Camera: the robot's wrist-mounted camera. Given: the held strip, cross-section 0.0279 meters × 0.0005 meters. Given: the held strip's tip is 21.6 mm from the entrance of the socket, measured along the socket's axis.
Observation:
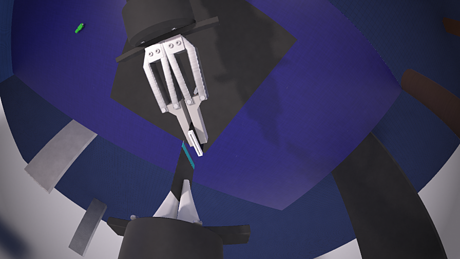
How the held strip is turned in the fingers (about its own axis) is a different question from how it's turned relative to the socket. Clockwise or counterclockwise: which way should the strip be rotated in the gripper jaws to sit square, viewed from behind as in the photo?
Clockwise

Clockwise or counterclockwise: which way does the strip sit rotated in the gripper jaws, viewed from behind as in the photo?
Counterclockwise

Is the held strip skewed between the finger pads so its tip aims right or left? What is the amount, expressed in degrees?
right, 0.4°

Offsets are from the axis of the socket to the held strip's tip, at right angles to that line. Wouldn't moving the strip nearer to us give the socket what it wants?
No

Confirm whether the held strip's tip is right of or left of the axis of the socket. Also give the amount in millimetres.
left, 4.7 mm

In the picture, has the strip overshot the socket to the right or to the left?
It has overshot to the left.
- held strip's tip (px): (189, 152)
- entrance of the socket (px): (195, 145)
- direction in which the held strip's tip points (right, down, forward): [-0.06, -0.51, 0.86]
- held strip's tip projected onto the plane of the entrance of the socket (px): (192, 139)
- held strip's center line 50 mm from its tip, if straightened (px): (182, 193)
